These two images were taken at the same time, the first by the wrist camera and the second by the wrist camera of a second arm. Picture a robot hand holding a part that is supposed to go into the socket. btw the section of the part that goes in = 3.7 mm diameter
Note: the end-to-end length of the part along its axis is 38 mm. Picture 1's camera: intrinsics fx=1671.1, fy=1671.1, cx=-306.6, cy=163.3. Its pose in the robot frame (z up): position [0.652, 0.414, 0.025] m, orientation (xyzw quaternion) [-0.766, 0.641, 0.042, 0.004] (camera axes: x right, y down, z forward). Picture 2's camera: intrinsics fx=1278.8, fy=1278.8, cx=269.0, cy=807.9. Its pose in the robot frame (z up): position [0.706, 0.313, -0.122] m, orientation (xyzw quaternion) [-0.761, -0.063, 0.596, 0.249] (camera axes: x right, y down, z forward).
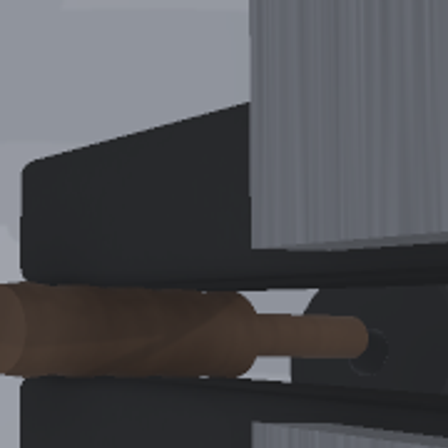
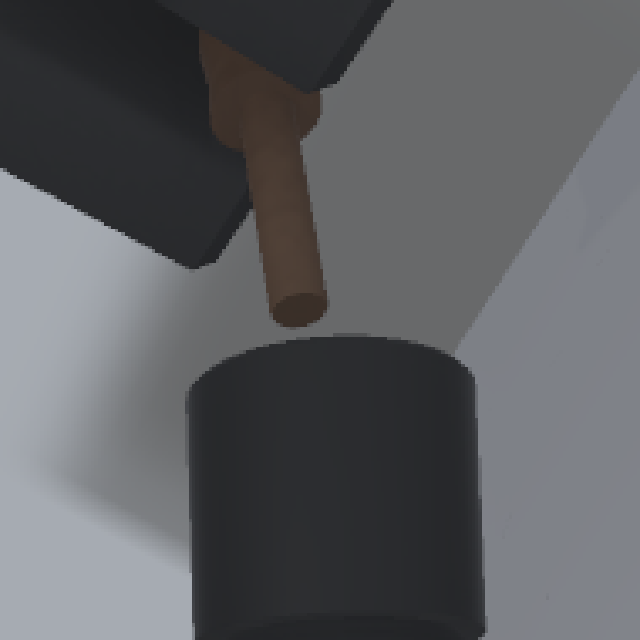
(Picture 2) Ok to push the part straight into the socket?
Not yet. Swing the part's tail end 6.8° right and 10.6° towards the camera, pivoting on its tip. Move the part 1.7 mm right and 1.3 mm away from the camera. Then push it straight in.
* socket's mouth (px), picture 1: (368, 351)
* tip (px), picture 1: (351, 337)
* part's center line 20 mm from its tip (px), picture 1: (178, 333)
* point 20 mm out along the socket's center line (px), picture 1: (204, 296)
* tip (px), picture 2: (299, 310)
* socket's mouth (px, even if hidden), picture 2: (330, 392)
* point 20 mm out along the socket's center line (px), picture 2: (318, 82)
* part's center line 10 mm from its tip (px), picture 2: (276, 174)
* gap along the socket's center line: 4.7 mm
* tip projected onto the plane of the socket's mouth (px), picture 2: (302, 386)
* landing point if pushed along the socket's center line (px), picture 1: (388, 349)
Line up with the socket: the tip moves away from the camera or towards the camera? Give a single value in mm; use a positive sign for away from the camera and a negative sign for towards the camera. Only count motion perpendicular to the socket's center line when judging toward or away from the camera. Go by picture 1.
2.0
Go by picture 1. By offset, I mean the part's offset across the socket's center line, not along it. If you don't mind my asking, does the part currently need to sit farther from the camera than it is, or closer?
farther
